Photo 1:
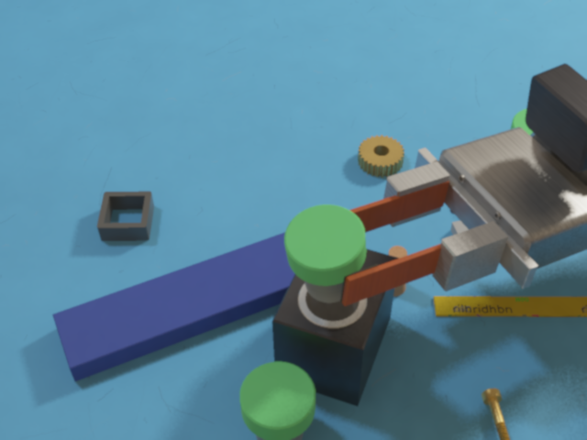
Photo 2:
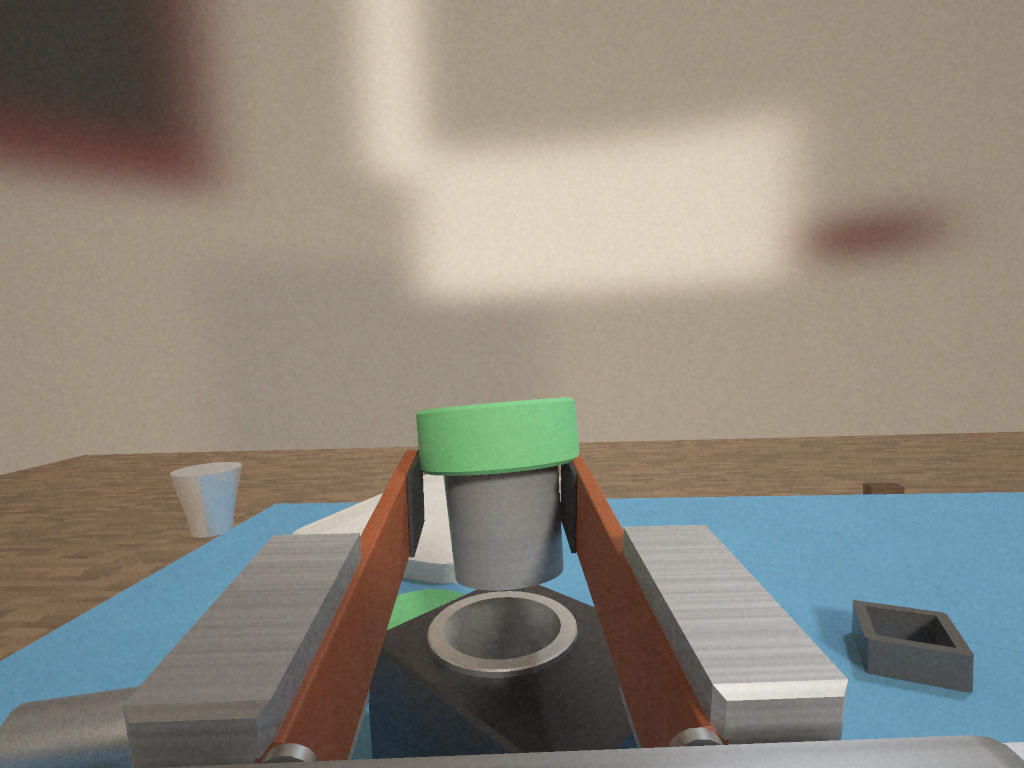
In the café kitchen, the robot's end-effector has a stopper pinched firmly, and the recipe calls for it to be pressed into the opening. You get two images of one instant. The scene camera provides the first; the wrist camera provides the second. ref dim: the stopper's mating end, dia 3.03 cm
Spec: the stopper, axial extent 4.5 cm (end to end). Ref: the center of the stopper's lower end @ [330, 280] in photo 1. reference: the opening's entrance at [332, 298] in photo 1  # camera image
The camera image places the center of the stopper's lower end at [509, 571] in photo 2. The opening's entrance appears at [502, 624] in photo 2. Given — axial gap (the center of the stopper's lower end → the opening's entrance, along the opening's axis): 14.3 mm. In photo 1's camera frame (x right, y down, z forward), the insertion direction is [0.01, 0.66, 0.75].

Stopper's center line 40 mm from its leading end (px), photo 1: [325, 240]
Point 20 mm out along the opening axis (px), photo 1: [333, 277]
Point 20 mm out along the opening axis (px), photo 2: [499, 551]
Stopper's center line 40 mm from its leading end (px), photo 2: [496, 420]
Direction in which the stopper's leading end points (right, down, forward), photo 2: [0.09, 1.00, -0.05]
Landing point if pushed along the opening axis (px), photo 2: [511, 623]
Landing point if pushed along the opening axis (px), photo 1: [329, 295]

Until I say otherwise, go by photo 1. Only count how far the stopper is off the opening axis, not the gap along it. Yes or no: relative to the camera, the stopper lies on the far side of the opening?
Yes

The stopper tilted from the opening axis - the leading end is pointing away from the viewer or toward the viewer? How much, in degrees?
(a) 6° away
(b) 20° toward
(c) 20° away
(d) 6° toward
a
